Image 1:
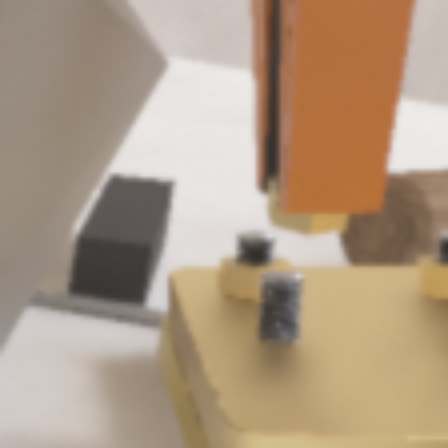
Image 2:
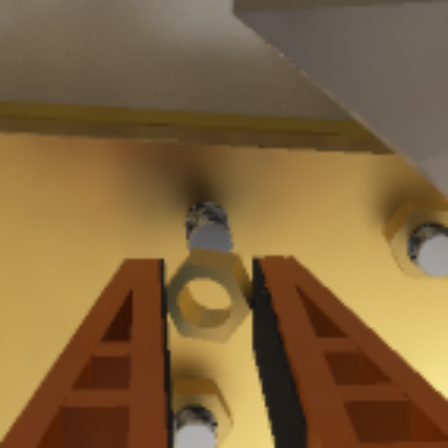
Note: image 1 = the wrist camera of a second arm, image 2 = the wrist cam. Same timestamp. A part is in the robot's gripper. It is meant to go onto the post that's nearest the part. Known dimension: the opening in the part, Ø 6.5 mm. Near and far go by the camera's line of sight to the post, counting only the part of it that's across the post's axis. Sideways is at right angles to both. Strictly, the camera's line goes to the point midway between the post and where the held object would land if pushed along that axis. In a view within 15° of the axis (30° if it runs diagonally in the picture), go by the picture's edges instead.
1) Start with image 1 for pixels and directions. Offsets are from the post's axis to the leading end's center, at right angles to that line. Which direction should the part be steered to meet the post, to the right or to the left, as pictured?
It should be steered to the left.
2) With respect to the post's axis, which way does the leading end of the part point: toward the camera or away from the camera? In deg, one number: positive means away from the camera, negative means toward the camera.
15
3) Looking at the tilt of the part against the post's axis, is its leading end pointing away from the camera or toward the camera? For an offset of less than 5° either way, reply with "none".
Away
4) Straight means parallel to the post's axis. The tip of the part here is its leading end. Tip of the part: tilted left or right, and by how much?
Left by 7°
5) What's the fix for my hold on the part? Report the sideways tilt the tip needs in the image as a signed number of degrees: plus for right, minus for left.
7°
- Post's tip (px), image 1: [281, 274]
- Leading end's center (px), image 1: [304, 220]
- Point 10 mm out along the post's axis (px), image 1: [285, 202]
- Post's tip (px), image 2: [210, 244]
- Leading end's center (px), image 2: [213, 285]
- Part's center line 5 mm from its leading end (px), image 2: [205, 303]
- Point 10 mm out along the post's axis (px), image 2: [215, 272]
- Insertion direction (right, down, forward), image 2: [-0.01, -0.24, 0.97]
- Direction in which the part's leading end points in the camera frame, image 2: [0.26, -0.29, 0.92]
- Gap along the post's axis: 7.5 mm
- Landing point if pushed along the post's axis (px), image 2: [210, 263]
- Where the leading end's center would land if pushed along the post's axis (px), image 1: [301, 274]
